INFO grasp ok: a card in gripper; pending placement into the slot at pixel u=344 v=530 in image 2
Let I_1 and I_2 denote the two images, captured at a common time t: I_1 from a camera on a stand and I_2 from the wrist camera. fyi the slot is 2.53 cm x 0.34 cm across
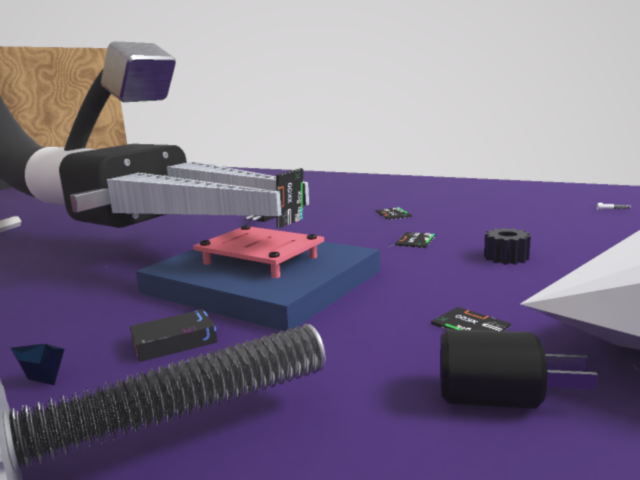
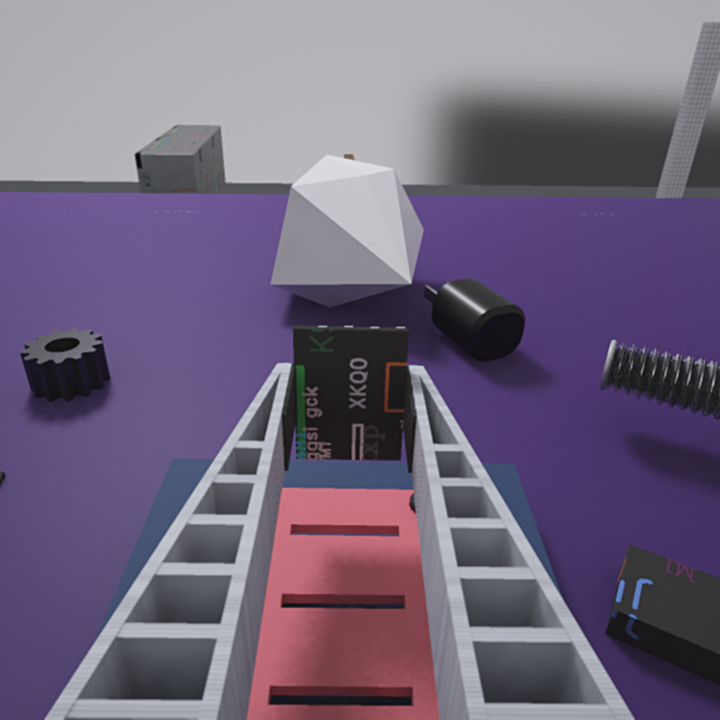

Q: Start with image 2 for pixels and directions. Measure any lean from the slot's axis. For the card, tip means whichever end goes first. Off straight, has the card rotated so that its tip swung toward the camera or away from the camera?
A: Toward the camera
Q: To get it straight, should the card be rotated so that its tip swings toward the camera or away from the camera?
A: Away from the camera
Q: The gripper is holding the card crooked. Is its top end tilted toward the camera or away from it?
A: away
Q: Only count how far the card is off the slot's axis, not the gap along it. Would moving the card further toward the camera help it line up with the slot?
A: Yes
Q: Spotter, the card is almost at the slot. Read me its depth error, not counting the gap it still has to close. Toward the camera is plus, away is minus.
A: -7.6 mm
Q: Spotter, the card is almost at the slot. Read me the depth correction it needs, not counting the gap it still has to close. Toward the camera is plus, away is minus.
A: +7.6 mm
